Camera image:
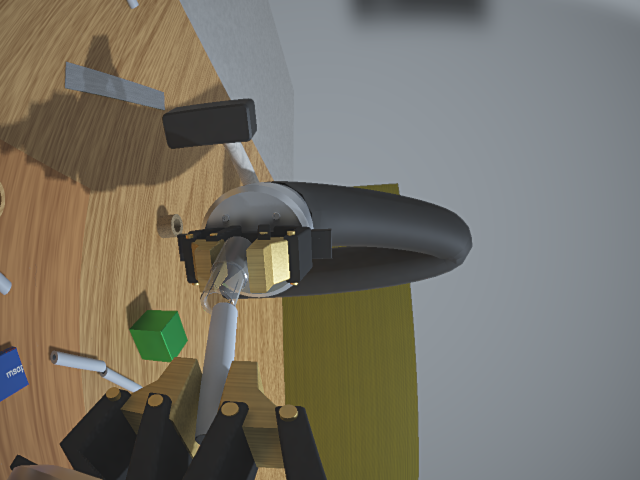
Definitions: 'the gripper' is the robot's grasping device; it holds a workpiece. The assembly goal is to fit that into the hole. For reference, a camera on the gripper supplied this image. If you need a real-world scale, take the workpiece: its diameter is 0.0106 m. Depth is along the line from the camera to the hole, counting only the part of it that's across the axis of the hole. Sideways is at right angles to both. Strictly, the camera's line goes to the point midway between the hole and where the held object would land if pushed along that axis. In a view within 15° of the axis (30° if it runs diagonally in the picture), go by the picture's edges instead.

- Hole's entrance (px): [217, 304]
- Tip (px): [224, 311]
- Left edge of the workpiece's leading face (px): [212, 308]
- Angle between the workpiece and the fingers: 11 deg
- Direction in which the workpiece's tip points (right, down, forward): [-0.15, -0.49, 0.86]
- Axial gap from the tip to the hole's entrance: 6.6 mm
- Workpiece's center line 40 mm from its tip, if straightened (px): [198, 388]
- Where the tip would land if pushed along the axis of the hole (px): [228, 302]
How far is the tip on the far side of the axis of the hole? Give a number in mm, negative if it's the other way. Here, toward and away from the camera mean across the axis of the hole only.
-3.5
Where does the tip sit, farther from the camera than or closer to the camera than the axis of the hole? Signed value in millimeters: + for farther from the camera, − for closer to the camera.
-3.5
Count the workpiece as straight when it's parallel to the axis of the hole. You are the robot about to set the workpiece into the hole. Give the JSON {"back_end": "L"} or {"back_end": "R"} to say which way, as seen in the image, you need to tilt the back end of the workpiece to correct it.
{"back_end": "L"}
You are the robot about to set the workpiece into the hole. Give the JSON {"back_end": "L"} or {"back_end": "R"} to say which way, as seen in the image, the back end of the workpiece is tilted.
{"back_end": "R"}
